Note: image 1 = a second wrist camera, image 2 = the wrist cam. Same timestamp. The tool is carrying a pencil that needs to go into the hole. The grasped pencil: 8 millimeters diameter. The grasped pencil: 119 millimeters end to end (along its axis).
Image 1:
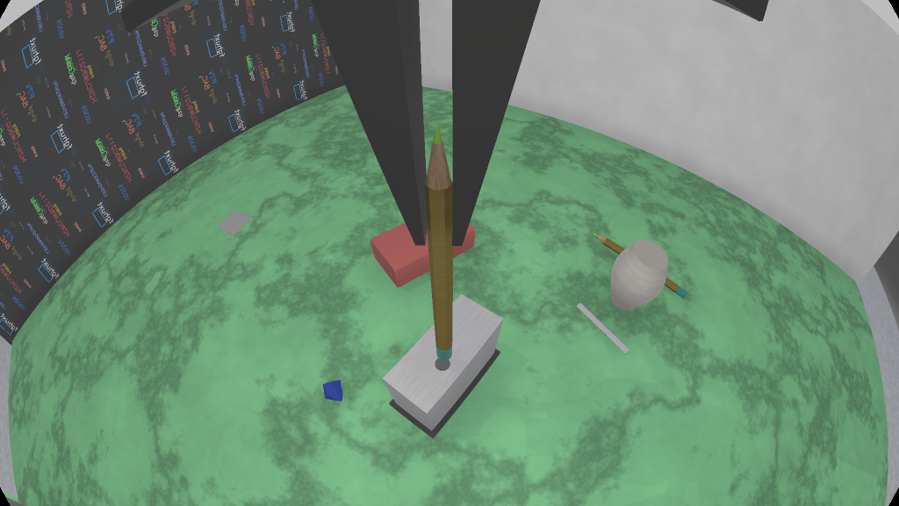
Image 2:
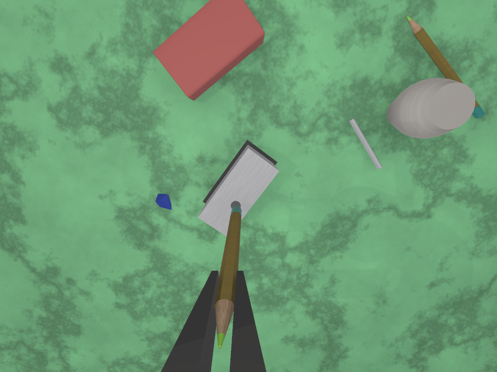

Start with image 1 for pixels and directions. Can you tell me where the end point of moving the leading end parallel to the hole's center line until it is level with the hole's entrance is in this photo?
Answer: (444, 363)
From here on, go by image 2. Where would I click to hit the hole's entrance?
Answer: (235, 205)
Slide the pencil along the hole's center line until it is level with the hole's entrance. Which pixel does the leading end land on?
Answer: (237, 205)
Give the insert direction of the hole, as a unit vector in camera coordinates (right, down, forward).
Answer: [0.00, -0.22, 0.97]
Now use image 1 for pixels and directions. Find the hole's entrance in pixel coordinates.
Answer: (442, 363)
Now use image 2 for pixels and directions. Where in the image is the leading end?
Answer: (236, 210)
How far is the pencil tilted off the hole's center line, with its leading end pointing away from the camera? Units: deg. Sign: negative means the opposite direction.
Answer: 0
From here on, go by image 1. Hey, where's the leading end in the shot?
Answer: (444, 354)
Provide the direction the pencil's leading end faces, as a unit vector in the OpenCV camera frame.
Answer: [0.00, 0.69, 0.73]
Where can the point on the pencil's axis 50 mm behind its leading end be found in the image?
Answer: (442, 299)
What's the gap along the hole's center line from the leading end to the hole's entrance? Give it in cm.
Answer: 1.22 cm
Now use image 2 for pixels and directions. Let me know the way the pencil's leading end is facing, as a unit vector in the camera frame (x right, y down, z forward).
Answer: [0.00, -0.22, 0.97]
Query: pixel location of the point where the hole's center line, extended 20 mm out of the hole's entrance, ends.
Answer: (234, 214)
